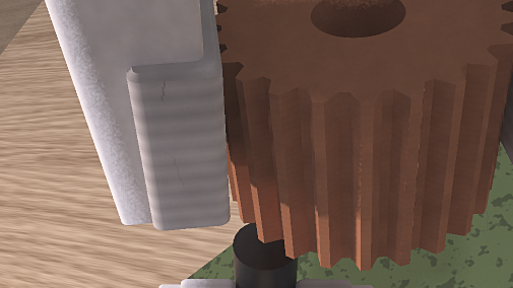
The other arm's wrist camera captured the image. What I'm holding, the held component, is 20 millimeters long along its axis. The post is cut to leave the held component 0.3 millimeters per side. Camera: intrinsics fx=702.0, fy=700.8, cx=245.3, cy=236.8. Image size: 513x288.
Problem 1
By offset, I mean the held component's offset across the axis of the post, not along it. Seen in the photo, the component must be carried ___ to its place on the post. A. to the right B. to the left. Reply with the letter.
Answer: B
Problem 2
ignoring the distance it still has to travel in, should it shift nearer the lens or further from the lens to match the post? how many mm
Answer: nearer the lens, 2 mm
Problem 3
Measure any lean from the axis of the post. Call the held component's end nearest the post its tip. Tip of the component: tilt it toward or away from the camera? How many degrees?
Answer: Away, 3.2°
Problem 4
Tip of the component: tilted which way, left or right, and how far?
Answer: 5.7° to the right
